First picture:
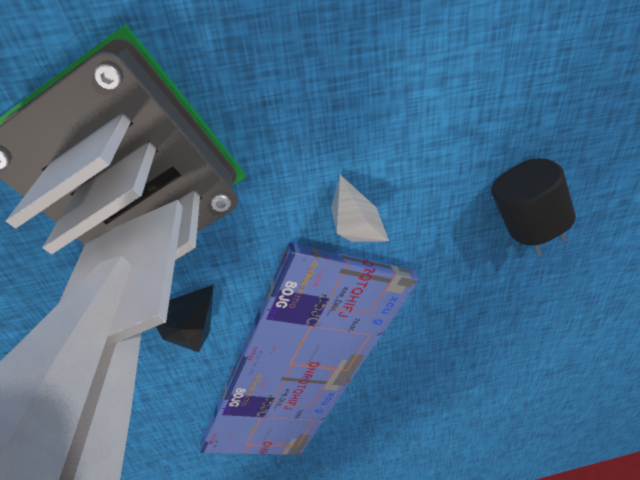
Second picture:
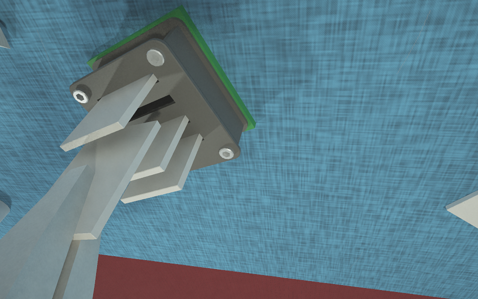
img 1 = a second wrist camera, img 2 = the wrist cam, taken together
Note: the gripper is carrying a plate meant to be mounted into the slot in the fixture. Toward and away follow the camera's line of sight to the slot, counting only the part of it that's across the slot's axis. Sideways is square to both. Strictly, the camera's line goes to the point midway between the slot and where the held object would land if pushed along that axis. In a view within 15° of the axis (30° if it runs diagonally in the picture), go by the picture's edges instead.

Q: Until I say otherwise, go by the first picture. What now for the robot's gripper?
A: Turn the plate 9° counterclockwise, as seen from its back end. Move the plate 1.3 mm left and 0.9 mm towards the camera. Then slide it straight in.
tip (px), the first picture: [135, 222]
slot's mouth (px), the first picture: [138, 196]
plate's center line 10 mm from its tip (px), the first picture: [129, 242]
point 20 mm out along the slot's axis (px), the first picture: [127, 231]
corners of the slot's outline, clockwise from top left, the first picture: [96, 216], [172, 165], [181, 175], [106, 224]
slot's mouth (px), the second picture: [143, 111]
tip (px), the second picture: [126, 129]
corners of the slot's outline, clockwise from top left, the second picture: [114, 118], [169, 94], [175, 102], [120, 125]
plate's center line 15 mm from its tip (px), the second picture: [107, 157]
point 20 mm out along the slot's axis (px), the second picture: [121, 143]
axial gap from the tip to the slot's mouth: 13.6 mm
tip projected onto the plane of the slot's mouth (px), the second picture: [141, 108]
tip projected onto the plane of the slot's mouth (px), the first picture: [142, 199]
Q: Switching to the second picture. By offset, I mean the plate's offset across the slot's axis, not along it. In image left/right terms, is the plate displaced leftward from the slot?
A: Yes
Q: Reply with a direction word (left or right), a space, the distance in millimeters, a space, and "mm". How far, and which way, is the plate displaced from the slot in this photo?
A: left 1.4 mm
